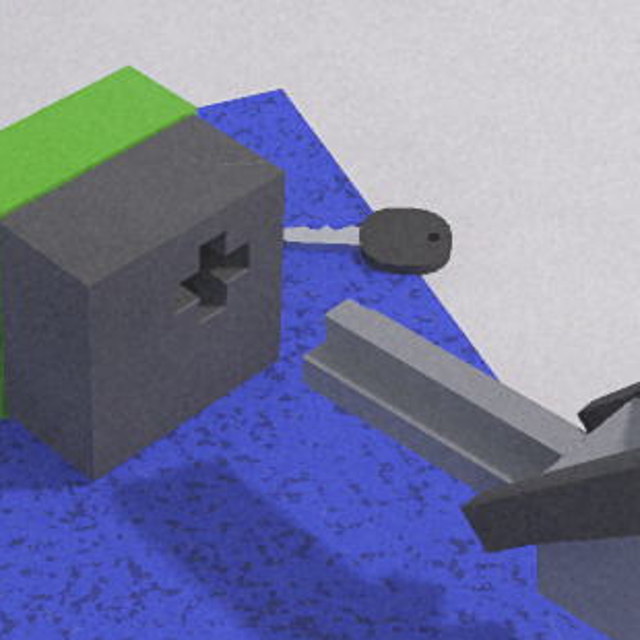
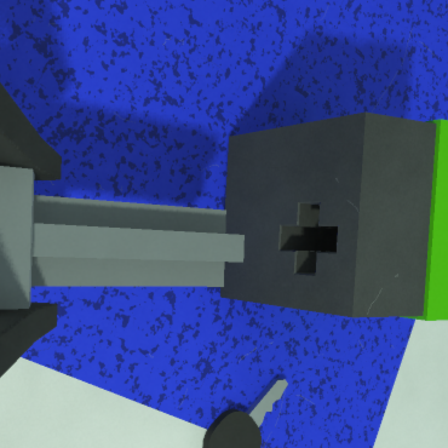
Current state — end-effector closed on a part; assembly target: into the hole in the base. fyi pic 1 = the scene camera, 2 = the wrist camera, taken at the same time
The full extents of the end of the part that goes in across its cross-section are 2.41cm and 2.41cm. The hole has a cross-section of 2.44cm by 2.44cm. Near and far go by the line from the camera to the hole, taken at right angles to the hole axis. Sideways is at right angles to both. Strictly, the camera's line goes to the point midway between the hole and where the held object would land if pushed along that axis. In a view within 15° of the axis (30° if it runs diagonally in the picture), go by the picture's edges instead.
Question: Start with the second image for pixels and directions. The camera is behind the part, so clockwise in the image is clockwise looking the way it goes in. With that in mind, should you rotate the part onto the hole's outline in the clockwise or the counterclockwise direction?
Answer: Rotate it in the clockwise direction.

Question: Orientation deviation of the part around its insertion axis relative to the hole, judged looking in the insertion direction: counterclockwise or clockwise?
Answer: counterclockwise

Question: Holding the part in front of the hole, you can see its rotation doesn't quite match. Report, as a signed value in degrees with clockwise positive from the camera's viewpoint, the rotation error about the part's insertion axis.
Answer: -2 degrees

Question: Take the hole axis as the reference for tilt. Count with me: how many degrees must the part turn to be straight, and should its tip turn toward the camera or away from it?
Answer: 4 degrees, toward the camera.

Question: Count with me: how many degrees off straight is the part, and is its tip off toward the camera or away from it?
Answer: 4 degrees, away from the camera.

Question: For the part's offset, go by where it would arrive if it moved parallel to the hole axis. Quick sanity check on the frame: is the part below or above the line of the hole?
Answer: Below

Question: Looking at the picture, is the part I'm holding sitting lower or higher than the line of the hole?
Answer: lower

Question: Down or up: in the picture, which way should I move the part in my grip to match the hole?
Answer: up
